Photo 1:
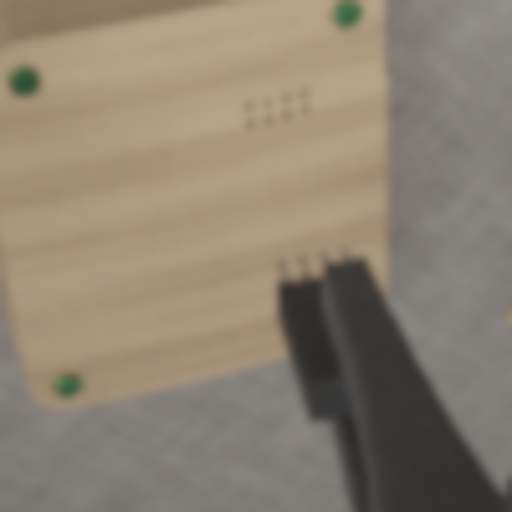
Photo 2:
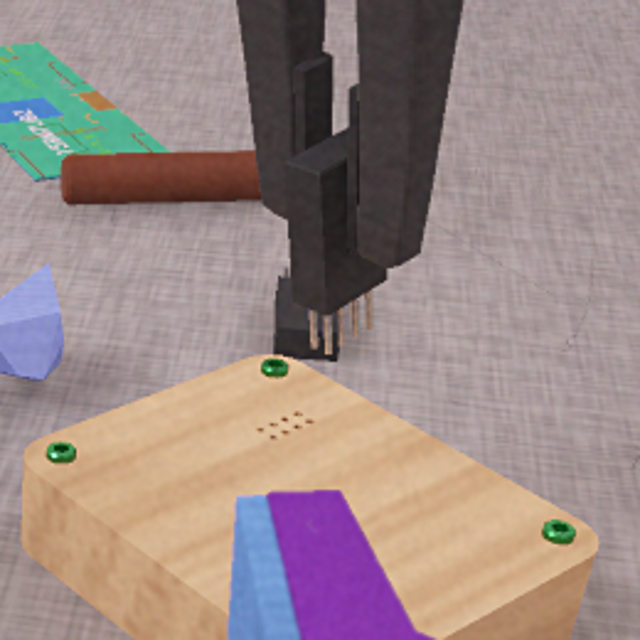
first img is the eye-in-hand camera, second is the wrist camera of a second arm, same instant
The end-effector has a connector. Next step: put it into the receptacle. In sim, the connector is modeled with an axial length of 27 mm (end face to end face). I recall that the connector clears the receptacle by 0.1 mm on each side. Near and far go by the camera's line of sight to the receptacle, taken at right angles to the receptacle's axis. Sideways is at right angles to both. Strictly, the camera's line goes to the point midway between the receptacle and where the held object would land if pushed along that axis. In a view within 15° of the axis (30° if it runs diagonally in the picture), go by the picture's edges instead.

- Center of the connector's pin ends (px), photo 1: (312, 263)
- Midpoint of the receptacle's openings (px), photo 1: (278, 108)
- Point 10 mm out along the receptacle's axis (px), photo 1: (307, 146)
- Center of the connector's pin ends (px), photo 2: (342, 336)
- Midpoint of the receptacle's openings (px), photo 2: (286, 425)
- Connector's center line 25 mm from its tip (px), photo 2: (335, 162)
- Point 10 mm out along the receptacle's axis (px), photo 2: (295, 365)
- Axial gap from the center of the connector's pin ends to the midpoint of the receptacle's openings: 20.4 mm
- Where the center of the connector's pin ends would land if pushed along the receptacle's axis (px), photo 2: (320, 465)
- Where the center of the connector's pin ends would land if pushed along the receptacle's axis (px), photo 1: (253, 178)

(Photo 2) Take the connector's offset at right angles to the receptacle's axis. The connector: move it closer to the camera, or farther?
Farther

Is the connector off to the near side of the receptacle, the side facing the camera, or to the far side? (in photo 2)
near

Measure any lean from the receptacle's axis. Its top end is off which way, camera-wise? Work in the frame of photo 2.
Toward the camera.

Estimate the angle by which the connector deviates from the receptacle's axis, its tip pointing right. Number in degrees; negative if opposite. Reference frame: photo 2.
10

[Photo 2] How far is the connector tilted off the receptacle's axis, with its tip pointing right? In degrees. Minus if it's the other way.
10

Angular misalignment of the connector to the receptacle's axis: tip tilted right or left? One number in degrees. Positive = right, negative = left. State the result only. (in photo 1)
8

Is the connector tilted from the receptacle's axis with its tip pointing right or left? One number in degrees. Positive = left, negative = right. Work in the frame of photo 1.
-8
